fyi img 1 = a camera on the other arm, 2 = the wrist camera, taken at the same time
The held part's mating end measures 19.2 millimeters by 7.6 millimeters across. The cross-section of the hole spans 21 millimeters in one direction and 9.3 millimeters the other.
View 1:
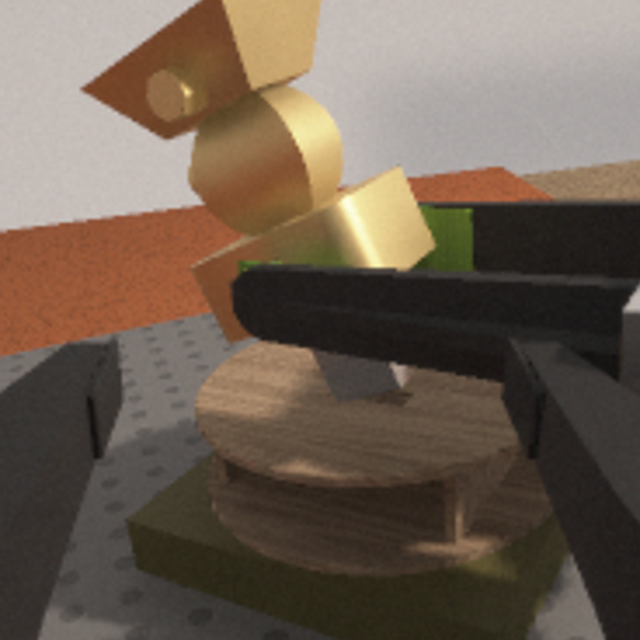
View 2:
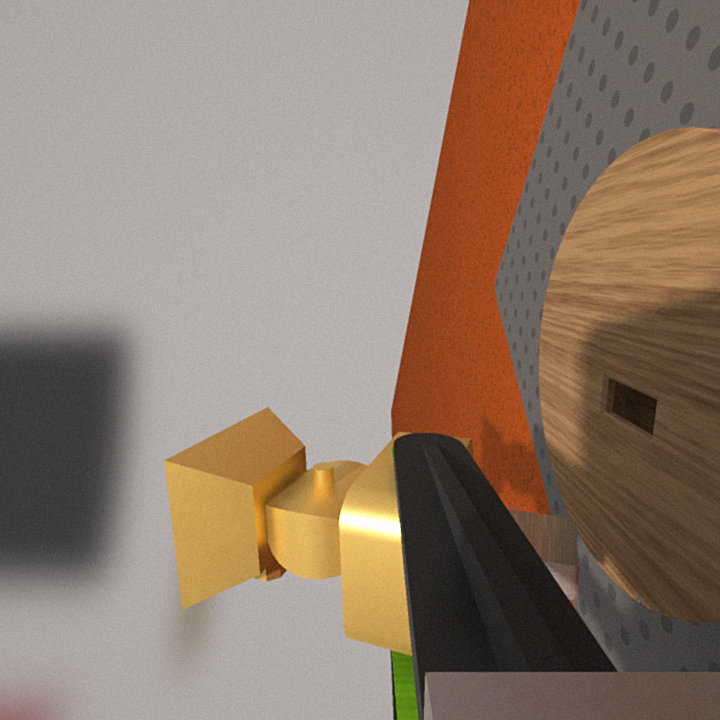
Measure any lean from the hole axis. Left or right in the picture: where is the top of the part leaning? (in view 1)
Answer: Left

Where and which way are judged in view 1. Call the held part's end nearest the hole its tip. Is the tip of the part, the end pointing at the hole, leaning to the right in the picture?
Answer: Yes

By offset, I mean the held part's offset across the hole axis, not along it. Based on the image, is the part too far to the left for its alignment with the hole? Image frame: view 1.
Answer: No

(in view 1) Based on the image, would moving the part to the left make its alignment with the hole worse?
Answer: No

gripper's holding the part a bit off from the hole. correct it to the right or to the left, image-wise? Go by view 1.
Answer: to the left

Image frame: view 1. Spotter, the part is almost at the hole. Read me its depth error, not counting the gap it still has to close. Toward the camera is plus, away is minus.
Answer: +33.7 mm

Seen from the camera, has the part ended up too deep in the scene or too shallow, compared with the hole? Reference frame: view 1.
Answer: Too shallow

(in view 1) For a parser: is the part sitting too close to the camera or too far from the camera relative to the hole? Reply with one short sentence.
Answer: It is too close to the camera.

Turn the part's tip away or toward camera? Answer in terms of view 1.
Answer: away
